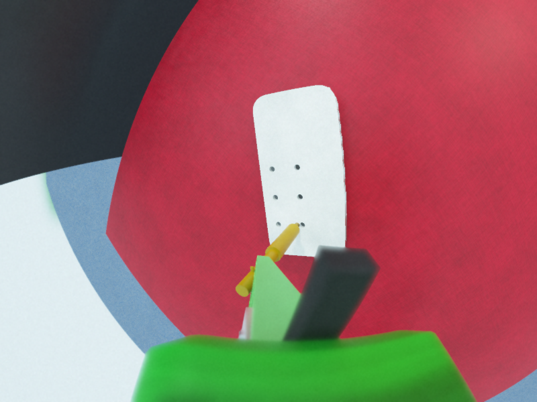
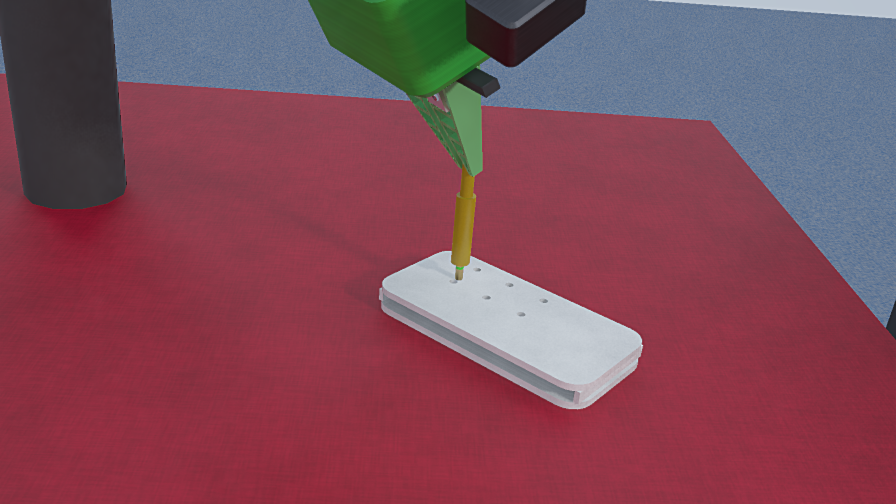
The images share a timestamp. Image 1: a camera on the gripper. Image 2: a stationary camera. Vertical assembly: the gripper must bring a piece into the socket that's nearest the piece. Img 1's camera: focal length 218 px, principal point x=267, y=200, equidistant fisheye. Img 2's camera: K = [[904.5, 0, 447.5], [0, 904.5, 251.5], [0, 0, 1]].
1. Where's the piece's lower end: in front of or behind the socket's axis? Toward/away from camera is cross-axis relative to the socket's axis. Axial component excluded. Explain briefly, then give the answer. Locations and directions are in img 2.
Img 2: tip at x=458, y=278, socket at x=453, y=281
Img 1: tip at x=297, y=225, socket at x=302, y=225
Let g be the gap along the axis, d the offset away from img 2's camera, and s the offset to the right in img 2
s ≈ 2.8 mm
In img 2 it looks 1.9 mm out along the axis: 0.87 g + 0.49 d = 1.9
In img 1 it looks 2.4 mm out along the axis: 0.45 g + 0.87 d - 0.23 s = 2.4
Solving: g = 0.3 mm, d = 3.3 mm
Answer: Behind
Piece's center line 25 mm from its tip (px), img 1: x=287, y=237
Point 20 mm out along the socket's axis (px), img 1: x=295, y=234
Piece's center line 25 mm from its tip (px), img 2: x=462, y=240
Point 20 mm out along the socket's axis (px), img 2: x=456, y=250
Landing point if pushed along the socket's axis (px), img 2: x=458, y=279
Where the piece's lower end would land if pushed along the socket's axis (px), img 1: x=297, y=224

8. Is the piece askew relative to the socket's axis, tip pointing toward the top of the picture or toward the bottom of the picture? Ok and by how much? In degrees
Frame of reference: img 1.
0°
